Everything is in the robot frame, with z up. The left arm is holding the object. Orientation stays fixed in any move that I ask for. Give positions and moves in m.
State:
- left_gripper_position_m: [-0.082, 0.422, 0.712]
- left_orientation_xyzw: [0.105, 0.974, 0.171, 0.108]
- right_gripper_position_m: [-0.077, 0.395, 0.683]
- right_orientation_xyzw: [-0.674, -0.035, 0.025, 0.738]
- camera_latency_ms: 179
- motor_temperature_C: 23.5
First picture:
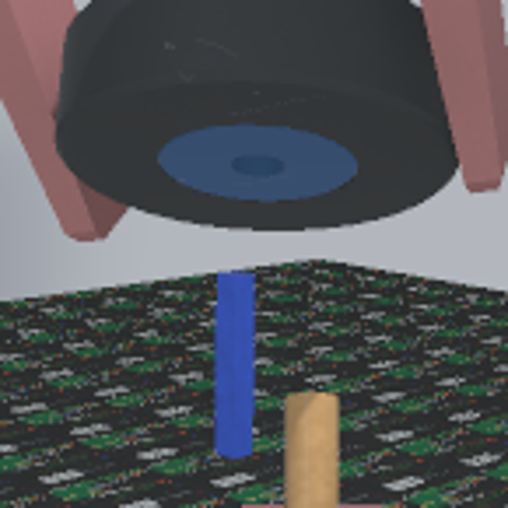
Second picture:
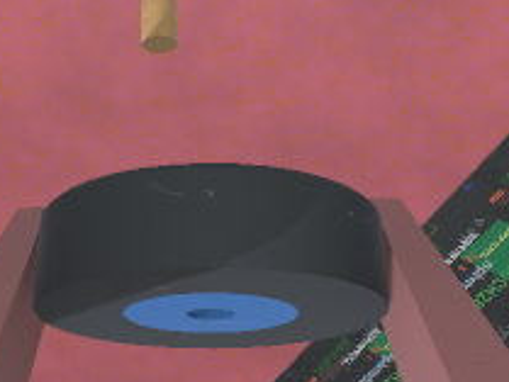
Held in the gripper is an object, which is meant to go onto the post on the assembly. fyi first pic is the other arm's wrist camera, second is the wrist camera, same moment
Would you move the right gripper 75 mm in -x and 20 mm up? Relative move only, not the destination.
[-0.075, 0.000, 0.020]
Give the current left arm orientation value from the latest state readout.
[0.105, 0.974, 0.171, 0.108]
